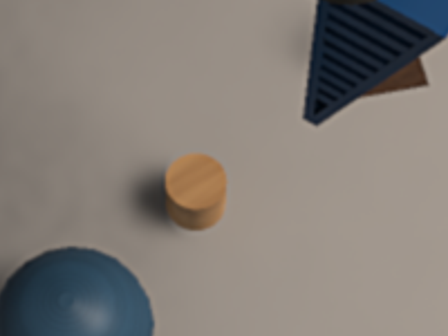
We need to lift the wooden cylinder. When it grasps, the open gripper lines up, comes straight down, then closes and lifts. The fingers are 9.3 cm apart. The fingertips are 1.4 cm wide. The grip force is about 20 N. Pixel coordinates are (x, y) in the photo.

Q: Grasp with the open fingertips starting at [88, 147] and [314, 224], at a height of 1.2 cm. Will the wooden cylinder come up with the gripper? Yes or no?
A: Yes
